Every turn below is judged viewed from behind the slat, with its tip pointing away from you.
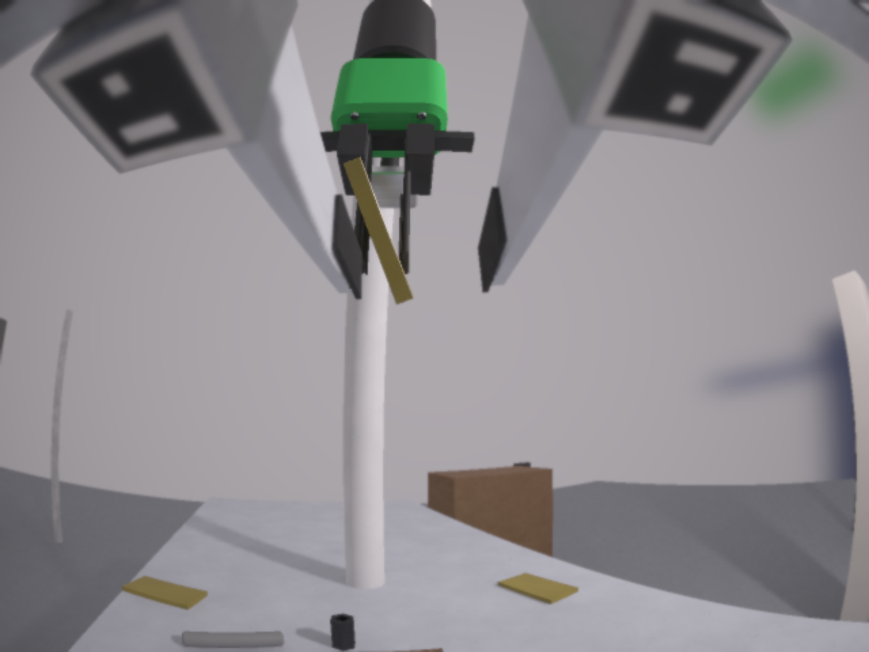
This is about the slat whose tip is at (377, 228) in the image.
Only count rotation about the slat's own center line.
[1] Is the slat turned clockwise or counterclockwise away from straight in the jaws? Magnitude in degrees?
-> clockwise, 21°
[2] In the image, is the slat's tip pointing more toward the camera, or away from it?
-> toward
